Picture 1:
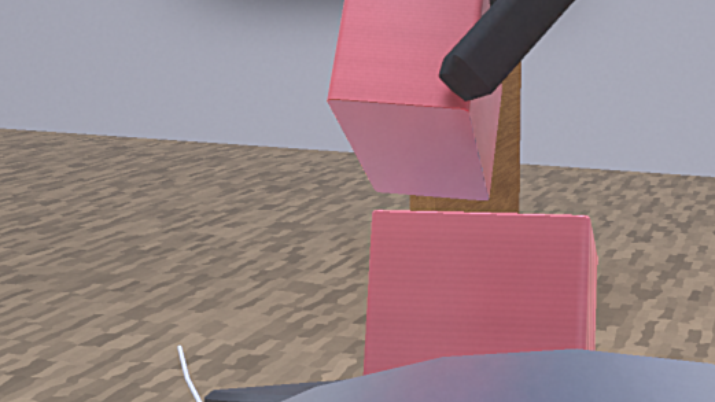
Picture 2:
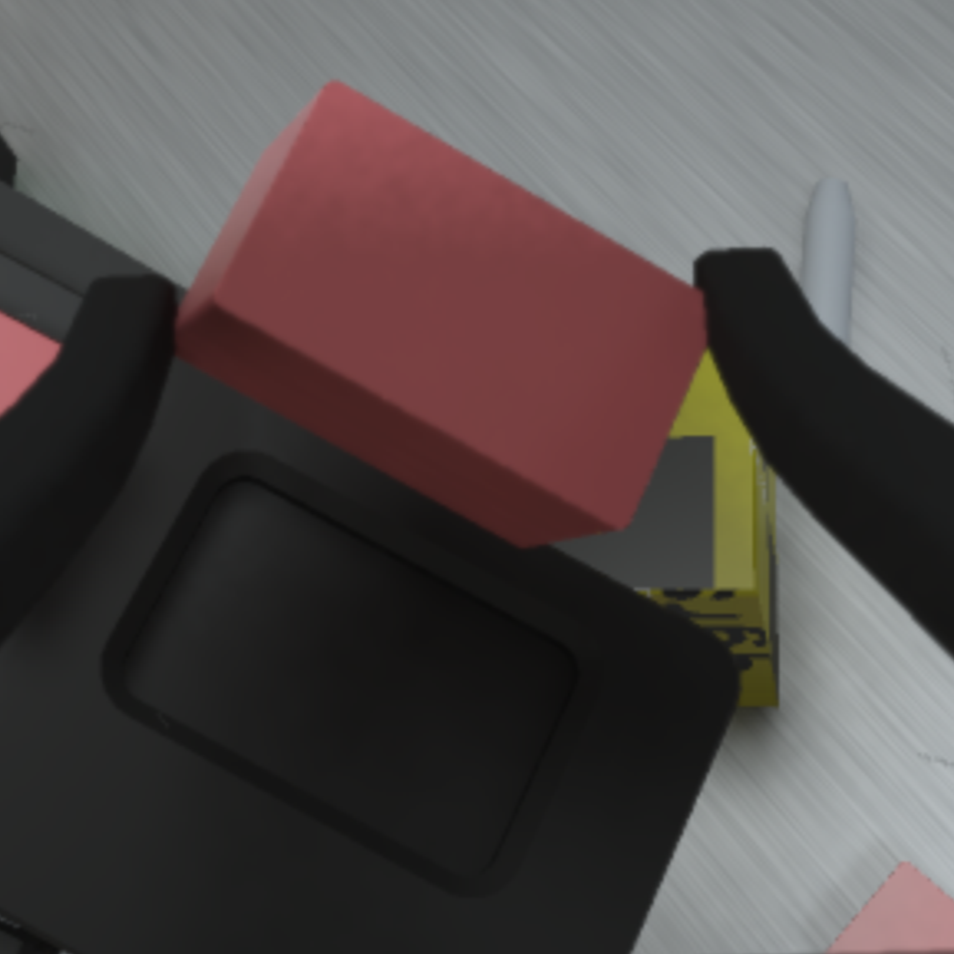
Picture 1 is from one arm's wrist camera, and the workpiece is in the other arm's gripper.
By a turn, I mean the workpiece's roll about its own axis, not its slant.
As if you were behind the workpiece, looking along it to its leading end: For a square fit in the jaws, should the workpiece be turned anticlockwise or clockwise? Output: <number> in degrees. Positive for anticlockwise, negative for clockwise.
29

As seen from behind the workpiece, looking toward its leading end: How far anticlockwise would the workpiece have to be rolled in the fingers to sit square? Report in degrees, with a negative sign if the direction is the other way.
29

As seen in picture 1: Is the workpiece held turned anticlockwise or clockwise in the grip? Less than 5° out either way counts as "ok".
anticlockwise

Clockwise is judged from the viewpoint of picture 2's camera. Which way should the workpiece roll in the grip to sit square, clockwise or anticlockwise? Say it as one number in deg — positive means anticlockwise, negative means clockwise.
29
